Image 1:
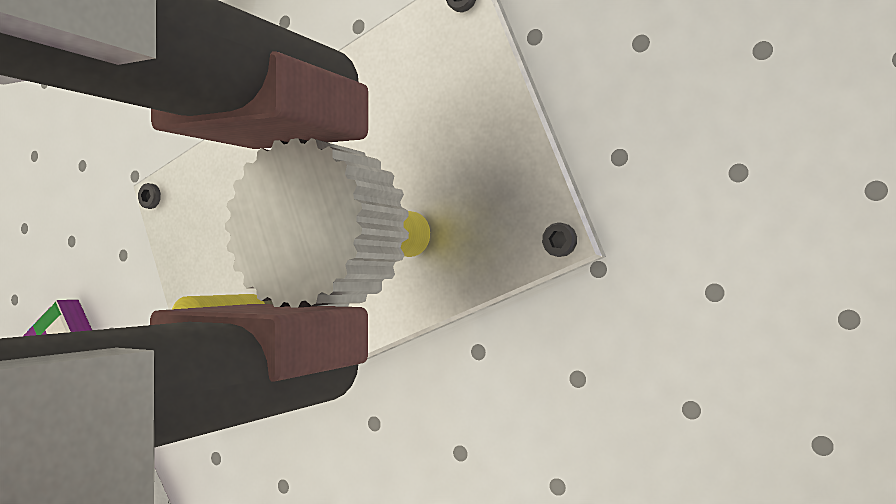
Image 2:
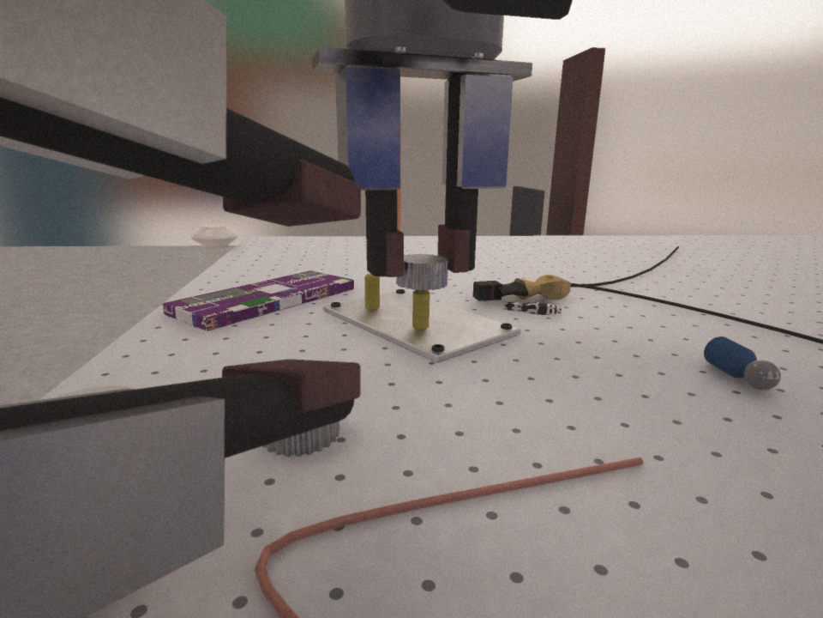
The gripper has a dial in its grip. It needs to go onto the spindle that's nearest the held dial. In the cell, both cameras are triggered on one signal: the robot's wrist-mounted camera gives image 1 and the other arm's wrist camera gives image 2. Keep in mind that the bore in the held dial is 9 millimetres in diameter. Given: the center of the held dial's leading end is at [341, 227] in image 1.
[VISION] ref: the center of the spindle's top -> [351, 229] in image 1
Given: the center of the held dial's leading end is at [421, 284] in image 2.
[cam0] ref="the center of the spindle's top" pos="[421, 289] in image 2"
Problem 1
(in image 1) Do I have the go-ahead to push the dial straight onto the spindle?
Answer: Yes. It's lined up and straight, so guide it straight on.
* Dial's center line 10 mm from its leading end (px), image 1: [303, 223]
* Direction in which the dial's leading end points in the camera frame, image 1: [0.46, 0.03, 0.89]
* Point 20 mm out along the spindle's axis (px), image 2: [422, 250]
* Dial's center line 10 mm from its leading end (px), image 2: [422, 264]
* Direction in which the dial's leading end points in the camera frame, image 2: [-0.03, 0.96, 0.29]
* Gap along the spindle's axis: 3 mm
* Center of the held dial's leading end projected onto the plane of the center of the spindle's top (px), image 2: [421, 289]
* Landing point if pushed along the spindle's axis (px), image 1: [351, 228]
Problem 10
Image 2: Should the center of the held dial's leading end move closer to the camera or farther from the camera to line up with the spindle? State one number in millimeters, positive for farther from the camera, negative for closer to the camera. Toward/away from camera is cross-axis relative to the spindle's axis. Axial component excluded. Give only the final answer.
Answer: 0
